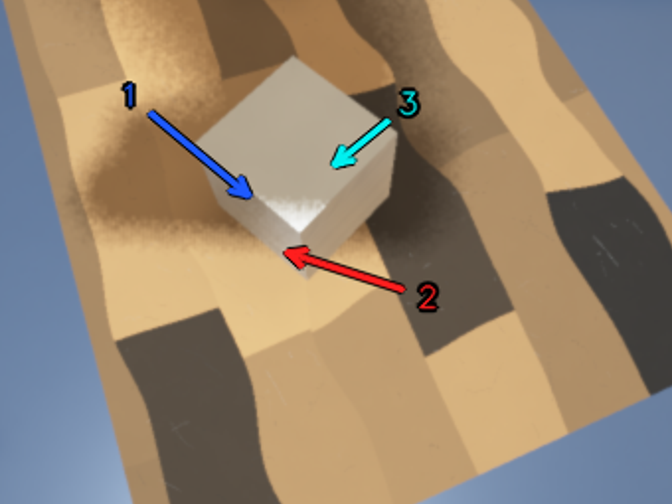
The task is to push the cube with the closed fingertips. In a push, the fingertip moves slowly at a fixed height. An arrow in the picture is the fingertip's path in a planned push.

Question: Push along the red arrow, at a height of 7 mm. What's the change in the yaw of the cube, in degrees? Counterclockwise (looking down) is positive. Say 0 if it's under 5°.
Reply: -40
